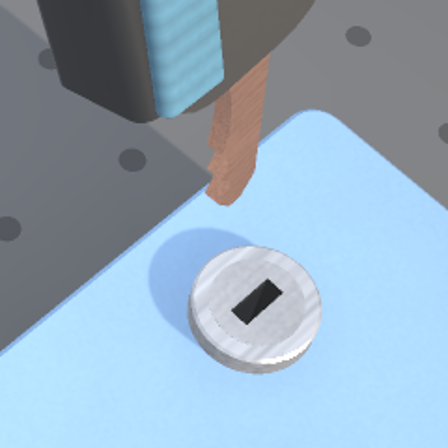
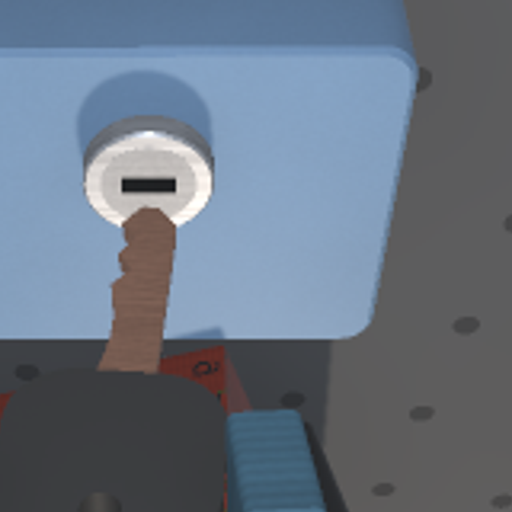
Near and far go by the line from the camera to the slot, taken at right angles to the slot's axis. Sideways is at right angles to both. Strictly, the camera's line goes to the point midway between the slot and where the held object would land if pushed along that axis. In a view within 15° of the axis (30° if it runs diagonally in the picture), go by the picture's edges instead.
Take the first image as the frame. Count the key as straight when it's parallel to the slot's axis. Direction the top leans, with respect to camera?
Toward the camera.
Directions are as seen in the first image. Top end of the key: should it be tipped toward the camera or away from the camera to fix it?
away
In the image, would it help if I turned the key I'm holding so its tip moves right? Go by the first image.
No
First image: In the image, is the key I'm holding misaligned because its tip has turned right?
Yes
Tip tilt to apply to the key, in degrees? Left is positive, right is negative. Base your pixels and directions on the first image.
+6°
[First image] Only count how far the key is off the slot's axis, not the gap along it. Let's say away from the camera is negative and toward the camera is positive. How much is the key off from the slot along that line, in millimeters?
-4.1 mm
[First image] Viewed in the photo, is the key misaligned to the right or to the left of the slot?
Left
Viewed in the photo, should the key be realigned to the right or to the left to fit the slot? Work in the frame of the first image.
Right
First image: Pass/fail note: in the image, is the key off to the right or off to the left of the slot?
Off to the left
